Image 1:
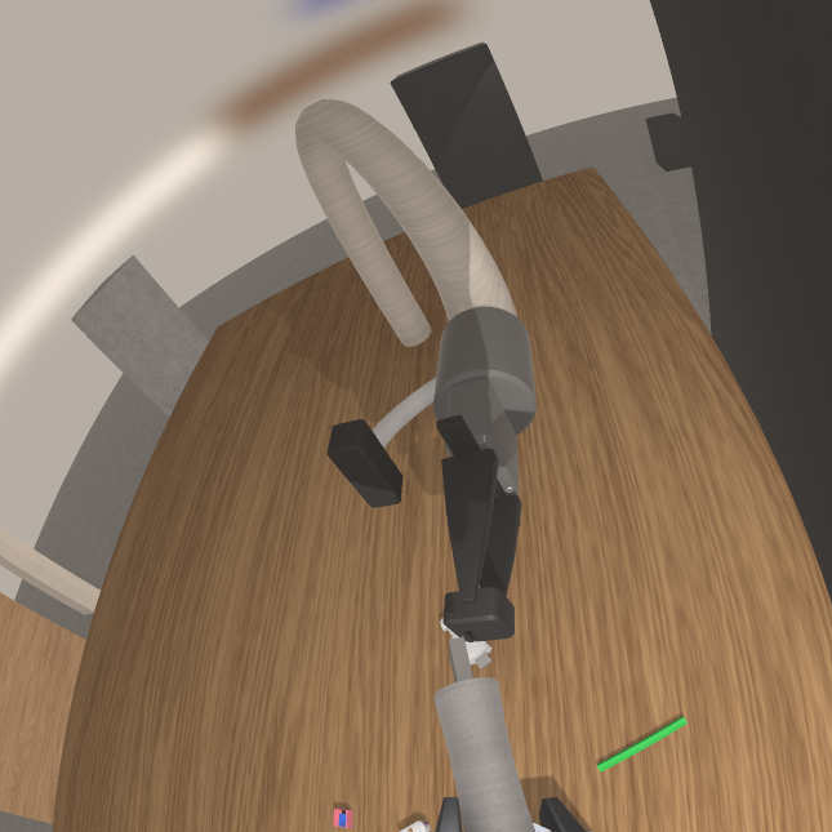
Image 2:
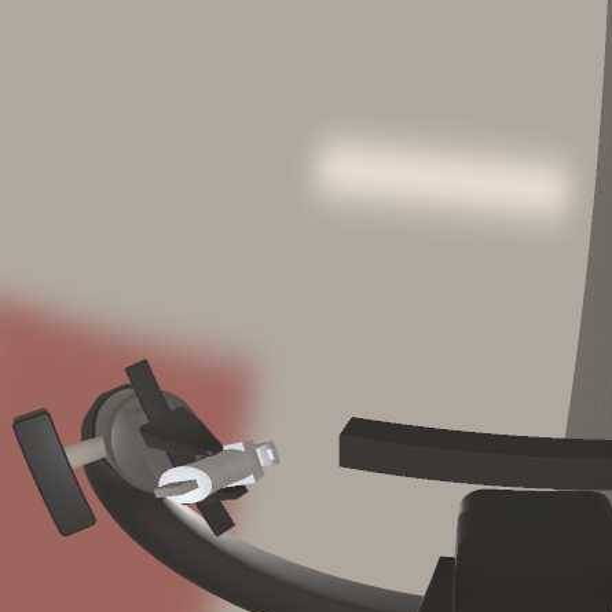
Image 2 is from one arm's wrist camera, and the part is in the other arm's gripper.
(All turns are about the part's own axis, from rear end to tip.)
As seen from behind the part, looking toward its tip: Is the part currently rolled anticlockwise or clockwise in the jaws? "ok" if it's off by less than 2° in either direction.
Anticlockwise

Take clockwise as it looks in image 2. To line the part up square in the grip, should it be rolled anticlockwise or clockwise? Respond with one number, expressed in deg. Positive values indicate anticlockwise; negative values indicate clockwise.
4.1
